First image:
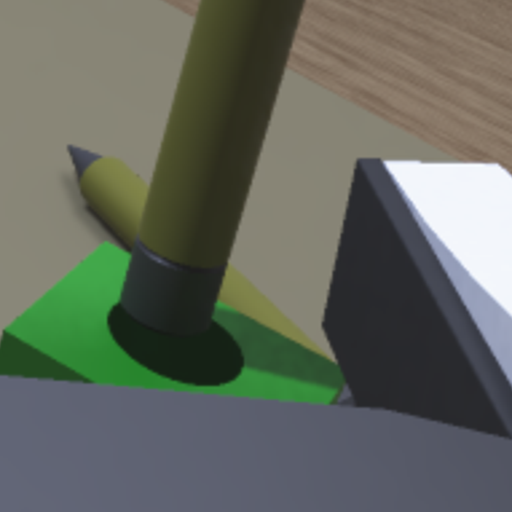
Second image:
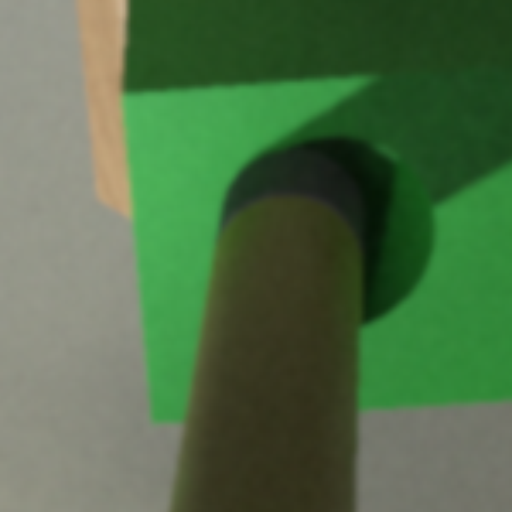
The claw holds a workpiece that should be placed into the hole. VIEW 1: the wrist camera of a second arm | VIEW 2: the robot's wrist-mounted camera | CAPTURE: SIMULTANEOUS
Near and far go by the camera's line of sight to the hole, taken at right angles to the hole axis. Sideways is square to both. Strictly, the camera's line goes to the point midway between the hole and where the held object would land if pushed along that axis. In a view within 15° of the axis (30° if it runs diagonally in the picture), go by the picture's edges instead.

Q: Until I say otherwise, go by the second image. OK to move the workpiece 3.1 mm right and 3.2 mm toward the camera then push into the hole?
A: Not yet. That move goes the wrong way. Swing the workpiece's back end 4.4 degrees right and 3.4 degrees away from the camera, pivoting on its leading end. Move the workpiece 3.1 mm right and 3.2 mm away from the camera. Then push it straight in.
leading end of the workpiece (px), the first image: [163, 315]
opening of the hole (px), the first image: [175, 339]
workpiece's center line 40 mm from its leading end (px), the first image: [236, 55]
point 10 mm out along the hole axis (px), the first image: [197, 280]
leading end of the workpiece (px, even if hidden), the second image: [292, 214]
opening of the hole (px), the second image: [329, 238]
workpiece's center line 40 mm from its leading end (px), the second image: [270, 428]
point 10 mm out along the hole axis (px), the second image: [336, 290]
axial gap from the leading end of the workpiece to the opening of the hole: 0.7 mm
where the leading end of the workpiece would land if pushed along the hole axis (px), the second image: [292, 210]
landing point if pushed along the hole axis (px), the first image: [161, 319]
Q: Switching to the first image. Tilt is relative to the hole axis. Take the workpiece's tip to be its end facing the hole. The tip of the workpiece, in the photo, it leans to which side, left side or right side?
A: right
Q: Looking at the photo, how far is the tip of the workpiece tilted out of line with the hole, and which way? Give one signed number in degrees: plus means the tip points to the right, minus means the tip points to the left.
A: 3.9°
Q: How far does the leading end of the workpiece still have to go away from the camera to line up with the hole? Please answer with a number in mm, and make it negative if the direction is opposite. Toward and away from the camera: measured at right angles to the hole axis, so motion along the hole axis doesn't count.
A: -3.6
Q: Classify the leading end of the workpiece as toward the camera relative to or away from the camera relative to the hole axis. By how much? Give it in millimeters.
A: away, 3.6 mm
